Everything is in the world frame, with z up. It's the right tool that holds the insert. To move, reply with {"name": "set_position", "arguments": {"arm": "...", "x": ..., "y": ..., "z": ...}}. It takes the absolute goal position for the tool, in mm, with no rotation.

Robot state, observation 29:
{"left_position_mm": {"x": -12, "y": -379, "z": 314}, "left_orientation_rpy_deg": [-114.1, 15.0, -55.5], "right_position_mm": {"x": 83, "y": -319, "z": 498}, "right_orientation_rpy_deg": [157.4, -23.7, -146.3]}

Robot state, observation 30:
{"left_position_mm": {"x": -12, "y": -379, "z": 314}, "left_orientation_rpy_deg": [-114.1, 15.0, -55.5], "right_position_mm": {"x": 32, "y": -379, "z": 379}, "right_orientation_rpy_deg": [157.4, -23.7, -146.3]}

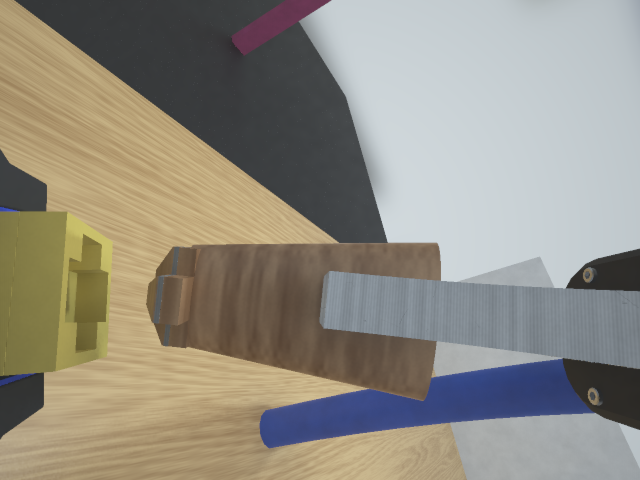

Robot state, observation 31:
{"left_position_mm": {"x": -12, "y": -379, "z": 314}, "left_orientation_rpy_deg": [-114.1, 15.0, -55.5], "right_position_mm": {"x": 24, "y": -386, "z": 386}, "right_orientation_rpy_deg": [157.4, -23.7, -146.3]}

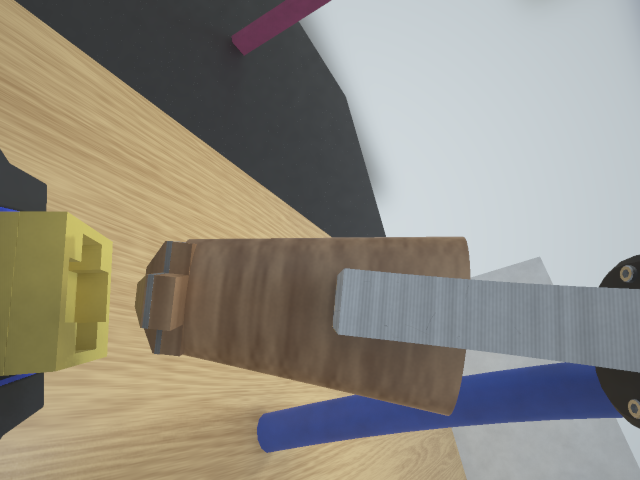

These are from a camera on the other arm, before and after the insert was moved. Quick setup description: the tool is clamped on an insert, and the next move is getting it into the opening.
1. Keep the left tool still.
{"name": "set_position", "arguments": {"arm": "left", "x": -12, "y": -379, "z": 314}}

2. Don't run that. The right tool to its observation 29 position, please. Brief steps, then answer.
Now at {"x": 24, "y": -386, "z": 386}
Move by {"x": 59, "y": 67, "z": 112}
x: 24 + 59 = 83
y: -386 + 67 = -319
z: 386 + 112 = 498
Answer: {"name": "set_position", "arguments": {"arm": "right", "x": 83, "y": -319, "z": 498}}
